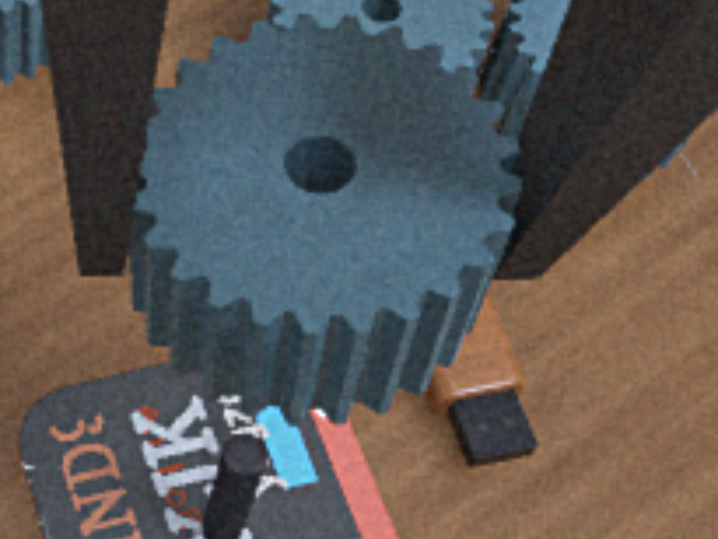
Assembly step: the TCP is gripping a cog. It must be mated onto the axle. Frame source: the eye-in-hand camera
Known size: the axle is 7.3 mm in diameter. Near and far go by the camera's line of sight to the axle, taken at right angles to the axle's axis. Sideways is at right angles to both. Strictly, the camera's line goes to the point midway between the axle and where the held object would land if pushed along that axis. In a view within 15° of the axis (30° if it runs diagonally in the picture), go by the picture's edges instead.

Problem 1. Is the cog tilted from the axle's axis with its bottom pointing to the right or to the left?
Right

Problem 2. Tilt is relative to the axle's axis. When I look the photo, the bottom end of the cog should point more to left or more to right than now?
left

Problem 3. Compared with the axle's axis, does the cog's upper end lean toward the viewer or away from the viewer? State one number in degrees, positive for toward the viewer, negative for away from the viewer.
2
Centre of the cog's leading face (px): [302, 271]
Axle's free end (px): [246, 451]
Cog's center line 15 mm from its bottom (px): [313, 204]
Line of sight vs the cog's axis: 32 degrees
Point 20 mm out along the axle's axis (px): [265, 393]
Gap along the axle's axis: 56 mm
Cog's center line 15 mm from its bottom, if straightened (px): [323, 203]
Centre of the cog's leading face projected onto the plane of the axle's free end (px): [242, 459]
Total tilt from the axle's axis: 5 degrees
